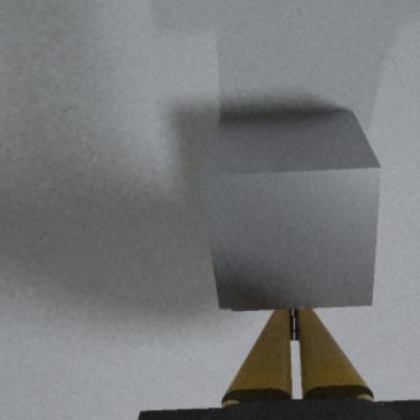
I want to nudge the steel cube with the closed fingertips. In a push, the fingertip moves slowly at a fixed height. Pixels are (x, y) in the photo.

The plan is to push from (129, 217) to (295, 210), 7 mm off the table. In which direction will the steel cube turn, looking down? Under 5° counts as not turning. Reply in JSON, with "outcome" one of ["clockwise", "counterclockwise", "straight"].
{"outcome": "counterclockwise"}
